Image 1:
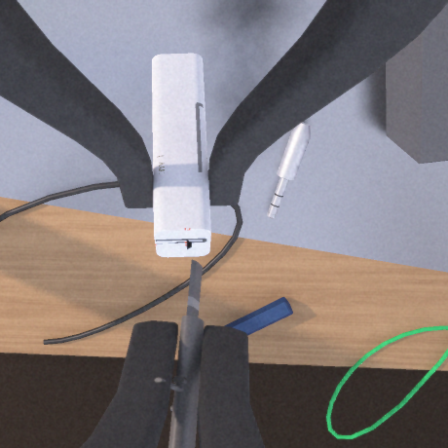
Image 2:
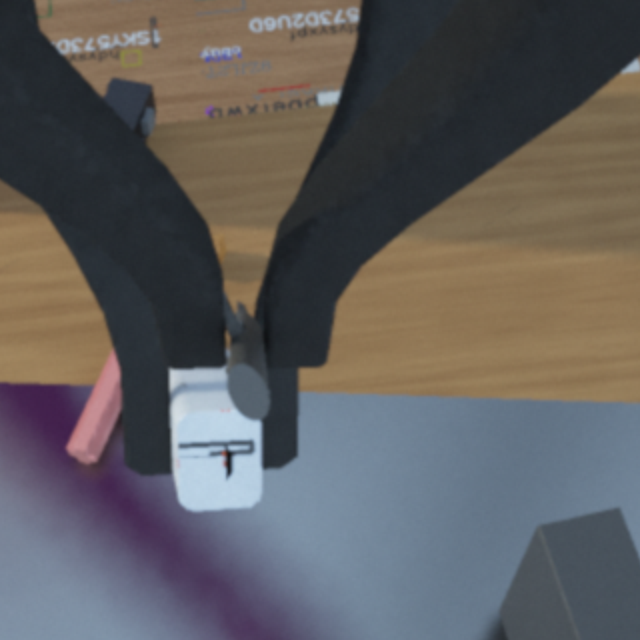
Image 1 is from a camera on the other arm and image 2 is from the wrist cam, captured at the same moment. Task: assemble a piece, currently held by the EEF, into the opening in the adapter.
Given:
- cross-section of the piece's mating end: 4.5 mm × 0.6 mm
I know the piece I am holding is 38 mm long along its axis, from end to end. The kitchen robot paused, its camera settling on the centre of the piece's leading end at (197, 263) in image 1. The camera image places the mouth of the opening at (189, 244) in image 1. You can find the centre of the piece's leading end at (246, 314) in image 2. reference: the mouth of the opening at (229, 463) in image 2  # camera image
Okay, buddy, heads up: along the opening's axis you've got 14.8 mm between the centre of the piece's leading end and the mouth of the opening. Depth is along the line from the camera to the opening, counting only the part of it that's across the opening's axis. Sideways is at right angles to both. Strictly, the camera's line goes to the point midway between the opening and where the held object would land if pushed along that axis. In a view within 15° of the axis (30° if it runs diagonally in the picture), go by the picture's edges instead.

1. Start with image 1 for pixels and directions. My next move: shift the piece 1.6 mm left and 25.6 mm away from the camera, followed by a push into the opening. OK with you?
No. Swing the piece's tail end 7 degrees right, pivoting on its leading end. Twist it 23 degrees clockwise, as seen from its tail end. Then make that move, and guide it straight in.
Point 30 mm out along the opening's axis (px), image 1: (193, 373)
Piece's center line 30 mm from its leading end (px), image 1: (183, 434)
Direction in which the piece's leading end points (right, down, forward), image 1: [0.09, -0.94, 0.34]
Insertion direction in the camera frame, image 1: [-0.03, -0.94, 0.34]
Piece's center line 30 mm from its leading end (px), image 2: (247, 373)
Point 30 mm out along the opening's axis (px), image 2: (254, 539)
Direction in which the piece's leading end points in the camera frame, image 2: [0.00, -0.37, 0.93]
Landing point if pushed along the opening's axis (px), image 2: (233, 293)
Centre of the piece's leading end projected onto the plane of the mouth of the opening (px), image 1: (195, 191)

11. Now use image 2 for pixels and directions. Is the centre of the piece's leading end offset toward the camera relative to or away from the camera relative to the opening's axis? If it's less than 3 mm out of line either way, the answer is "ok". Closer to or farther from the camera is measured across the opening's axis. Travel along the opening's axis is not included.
Toward

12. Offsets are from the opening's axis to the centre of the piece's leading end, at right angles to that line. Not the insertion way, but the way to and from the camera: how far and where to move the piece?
23.4 mm farther from the camera
